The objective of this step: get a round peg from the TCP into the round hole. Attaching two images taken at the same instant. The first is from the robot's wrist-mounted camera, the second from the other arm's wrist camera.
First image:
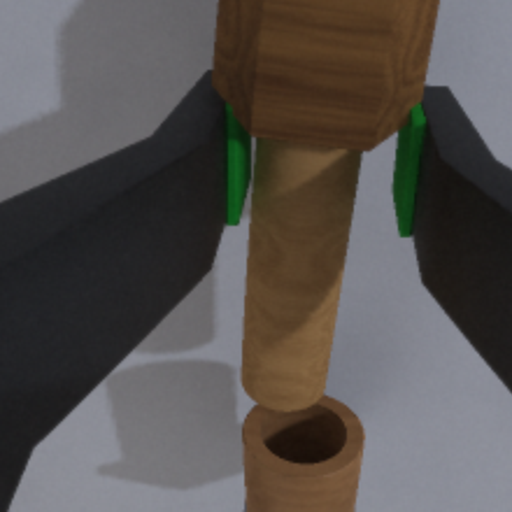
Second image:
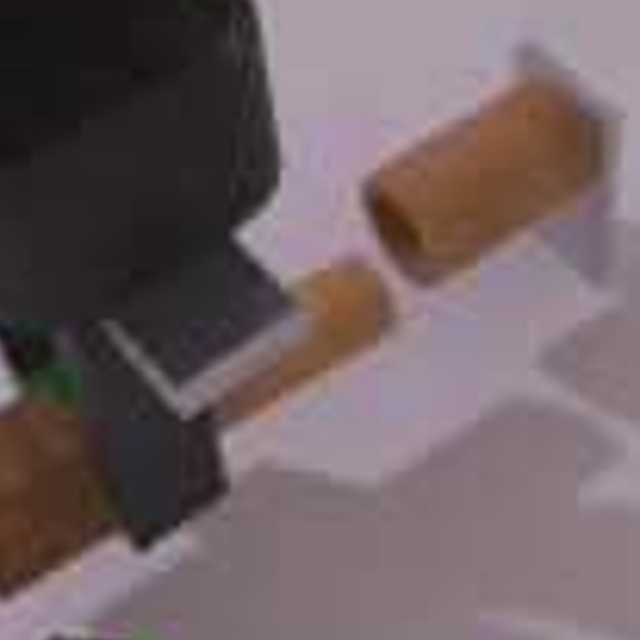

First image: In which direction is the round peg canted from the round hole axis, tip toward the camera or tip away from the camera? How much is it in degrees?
1° away
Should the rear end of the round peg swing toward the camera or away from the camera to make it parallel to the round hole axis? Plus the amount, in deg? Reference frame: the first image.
1° away
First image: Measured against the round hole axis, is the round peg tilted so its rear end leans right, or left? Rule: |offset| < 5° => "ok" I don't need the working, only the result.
ok
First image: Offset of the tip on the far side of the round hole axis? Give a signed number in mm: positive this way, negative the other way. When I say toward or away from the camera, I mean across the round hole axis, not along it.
6.0
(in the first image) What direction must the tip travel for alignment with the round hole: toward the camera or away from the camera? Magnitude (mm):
6.0 mm toward
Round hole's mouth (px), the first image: [303, 431]
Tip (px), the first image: [283, 380]
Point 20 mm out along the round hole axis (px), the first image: [306, 371]
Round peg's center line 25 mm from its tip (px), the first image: [292, 296]
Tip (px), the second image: [372, 292]
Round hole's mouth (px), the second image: [397, 232]
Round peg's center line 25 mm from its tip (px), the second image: [266, 353]
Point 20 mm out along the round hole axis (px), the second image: [316, 283]
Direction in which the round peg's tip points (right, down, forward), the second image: [0.80, -0.49, 0.34]
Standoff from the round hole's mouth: 10.5 mm
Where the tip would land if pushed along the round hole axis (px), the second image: [413, 266]
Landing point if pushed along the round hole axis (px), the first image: [282, 410]
